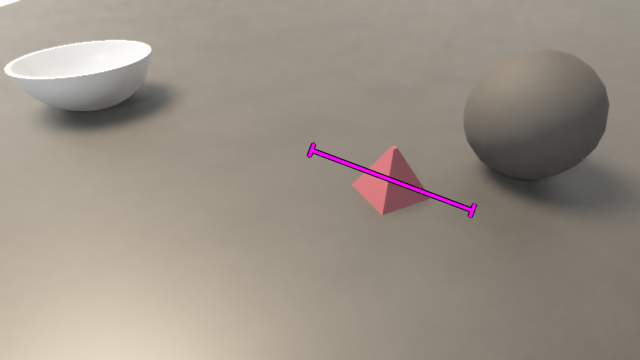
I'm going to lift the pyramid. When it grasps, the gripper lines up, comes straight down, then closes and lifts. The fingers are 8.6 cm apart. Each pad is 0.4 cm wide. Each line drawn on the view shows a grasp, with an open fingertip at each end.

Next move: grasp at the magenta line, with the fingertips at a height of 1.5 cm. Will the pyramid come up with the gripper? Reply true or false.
false
